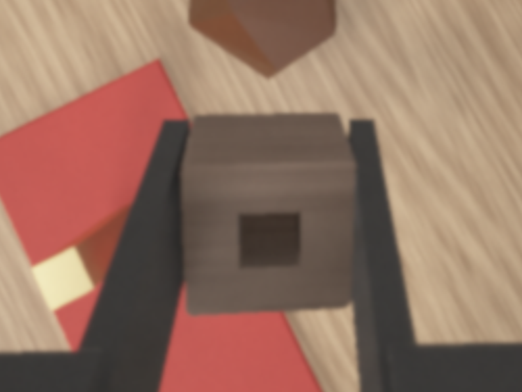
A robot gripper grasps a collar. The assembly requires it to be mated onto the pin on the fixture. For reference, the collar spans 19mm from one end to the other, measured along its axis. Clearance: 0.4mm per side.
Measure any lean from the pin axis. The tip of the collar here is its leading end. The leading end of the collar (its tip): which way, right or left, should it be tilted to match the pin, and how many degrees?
Right, 3.8°

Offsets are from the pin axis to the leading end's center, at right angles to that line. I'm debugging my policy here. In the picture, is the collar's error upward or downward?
Upward

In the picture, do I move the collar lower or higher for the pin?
Move it lower in the picture.

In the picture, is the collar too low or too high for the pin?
It's too high in the picture.

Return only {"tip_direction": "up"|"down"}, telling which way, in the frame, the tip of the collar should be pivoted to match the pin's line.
{"tip_direction": "down"}

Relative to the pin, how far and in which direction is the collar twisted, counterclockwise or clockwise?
It's twisted 27.0° clockwise.

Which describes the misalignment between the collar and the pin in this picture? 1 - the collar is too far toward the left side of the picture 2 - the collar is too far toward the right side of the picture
2

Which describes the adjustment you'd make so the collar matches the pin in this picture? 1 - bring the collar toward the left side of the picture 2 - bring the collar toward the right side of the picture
1
